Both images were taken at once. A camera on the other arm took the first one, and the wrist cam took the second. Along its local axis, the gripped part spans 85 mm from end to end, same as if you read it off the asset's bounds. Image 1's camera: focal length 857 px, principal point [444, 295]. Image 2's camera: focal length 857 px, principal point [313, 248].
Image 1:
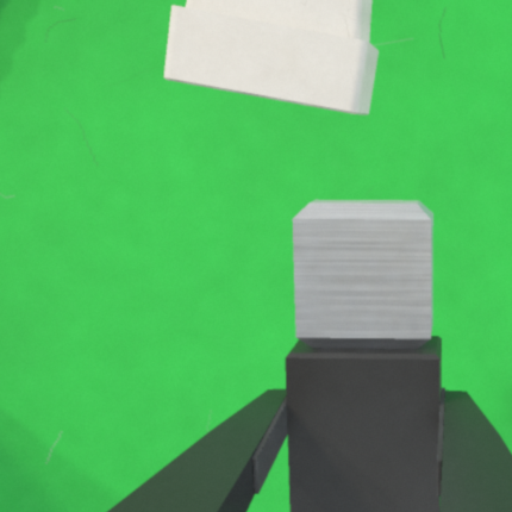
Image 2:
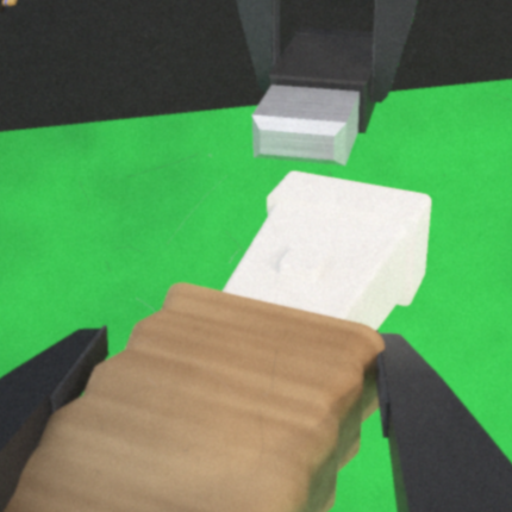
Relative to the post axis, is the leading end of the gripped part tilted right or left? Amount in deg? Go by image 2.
right, 9°
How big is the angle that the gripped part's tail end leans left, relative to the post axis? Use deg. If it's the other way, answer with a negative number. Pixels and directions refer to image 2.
9
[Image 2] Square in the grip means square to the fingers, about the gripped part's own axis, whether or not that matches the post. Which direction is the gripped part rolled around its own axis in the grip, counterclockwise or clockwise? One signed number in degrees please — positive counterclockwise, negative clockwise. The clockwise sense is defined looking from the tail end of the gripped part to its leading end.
0
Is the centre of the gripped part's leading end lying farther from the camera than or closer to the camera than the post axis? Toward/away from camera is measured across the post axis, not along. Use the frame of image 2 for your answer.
farther
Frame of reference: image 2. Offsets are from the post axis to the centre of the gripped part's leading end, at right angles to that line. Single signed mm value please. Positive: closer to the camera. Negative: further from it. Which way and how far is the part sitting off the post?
-3
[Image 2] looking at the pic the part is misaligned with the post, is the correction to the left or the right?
to the left
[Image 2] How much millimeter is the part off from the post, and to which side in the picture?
16 mm to the right
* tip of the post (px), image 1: [365, 201]
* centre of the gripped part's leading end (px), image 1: [272, 98]
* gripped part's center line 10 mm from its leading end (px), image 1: [281, 28]
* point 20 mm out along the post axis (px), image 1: [363, 54]
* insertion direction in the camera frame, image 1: [-0.01, 0.98, 0.19]
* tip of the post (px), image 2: [296, 144]
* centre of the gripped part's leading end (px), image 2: [356, 223]
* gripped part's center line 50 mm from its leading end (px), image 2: [242, 391]
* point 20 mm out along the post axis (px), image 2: [273, 191]
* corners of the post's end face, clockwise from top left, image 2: [259, 129], [334, 135], [333, 160], [260, 153]
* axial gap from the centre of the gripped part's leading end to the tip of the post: 14 mm
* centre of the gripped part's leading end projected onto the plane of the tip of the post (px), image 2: [367, 188]
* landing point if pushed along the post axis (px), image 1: [275, 196]
